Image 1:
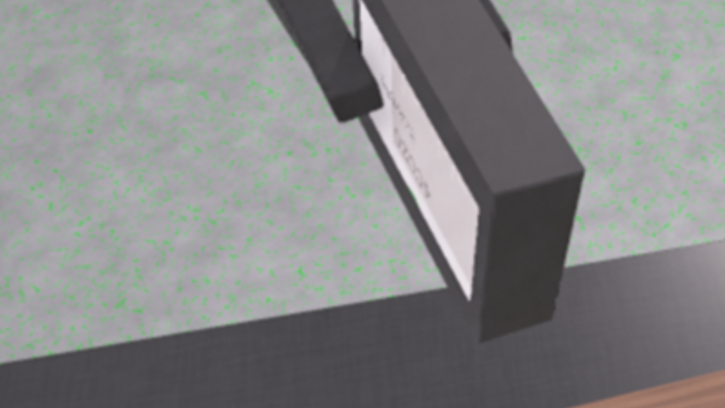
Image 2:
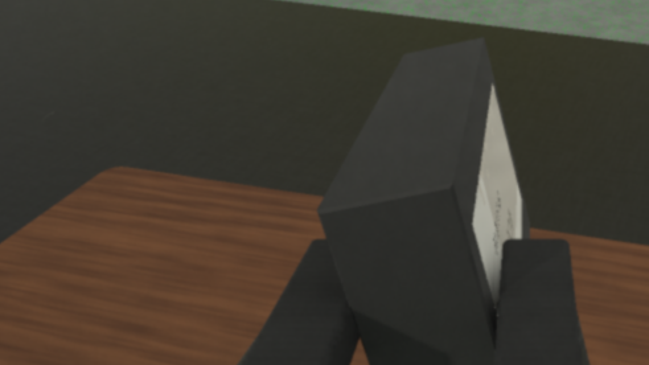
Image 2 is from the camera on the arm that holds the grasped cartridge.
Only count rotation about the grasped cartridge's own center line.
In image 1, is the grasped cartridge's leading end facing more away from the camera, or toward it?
toward
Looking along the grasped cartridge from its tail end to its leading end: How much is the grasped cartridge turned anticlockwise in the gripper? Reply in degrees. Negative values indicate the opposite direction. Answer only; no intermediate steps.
+12
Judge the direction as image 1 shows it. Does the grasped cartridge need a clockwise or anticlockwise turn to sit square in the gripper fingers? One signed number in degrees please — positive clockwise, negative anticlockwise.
-12
